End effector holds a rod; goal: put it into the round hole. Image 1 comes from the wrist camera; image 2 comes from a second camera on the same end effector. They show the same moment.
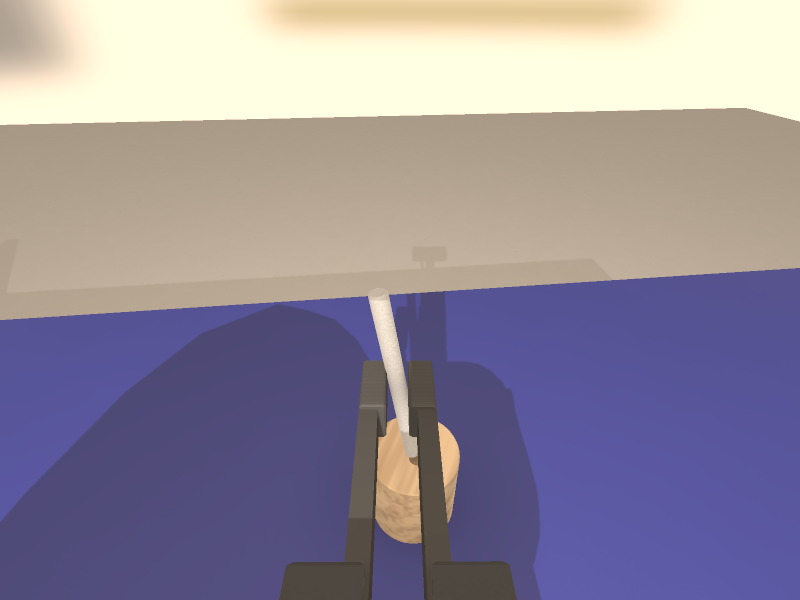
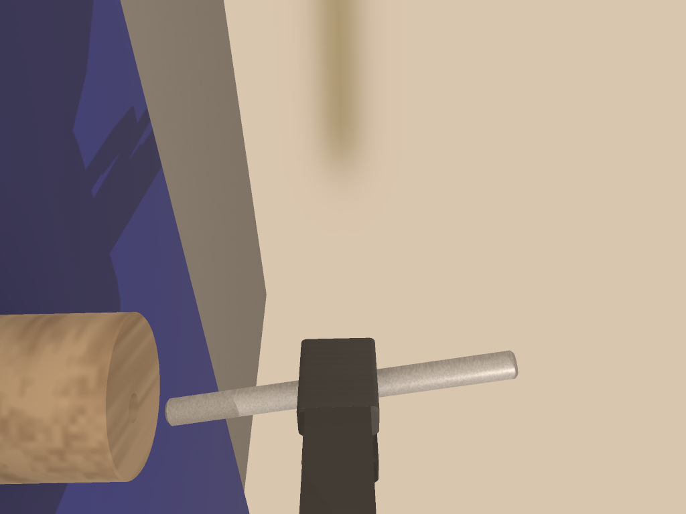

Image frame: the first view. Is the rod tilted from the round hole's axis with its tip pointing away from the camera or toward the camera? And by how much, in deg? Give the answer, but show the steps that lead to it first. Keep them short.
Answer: If it were straight, the rod would be seen about 34° from end-on
It's seen about 35° from end-on
Its back end leans 35 - 34 = 1° away from the camera, so its tip points toward the camera
Final answer: Toward, 1°
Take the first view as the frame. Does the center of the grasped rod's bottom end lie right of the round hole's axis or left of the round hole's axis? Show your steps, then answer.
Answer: Tip at [412, 451], round hole at [417, 457]
Gap along the axis ≈ 8.3 mm
Pushed straight in, it lands at [412, 465]
Its miss has a component of 4.5 px left
Scale that way ≈ 2.72 px/mm
Offset = 4.5 / 2.72 = 1.7 mm
Final answer: Left
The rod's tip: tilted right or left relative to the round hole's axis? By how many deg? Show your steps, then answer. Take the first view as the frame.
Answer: Tip at [412, 451]
50 mm back along its center line: [389, 345]
If it were straight, that would be at [416, 346]
The difference has a component of 26.9 px left
At about 3.52 px/mm, that's 26.9 / 3.52 = 7.6 mm
Its back end leans asin(7.6 / 50) = 9° that way, so its tip points right
Final answer: Right, 9°
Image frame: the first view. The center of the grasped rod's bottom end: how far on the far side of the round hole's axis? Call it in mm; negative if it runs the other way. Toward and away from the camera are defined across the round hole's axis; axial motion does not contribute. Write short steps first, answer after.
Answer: The first view: tip at [412, 451], round hole at [417, 457]
The second view: tip at [169, 412], round hole at [133, 408]
Let g be the gap along the axis, d the offset away from the first view's camera, and s the offset to the right in the first view
s ≈ -1.7 mm
In the first view it looks 2.0 mm out along the axis: 0.55 g + 0.84 d + 0.01 s = 2.0
In the second view it looks 6.8 mm out along the axis: 0.95 g + 0.22 d + 0.22 s = 6.8
Solving: g = 8.2 mm, d = -3.0 mm
Final answer: -3.0
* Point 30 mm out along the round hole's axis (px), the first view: [419, 404]
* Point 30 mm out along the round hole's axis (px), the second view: [279, 405]
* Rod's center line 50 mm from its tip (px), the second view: [418, 377]
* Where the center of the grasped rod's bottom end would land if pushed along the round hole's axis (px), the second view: [127, 413]
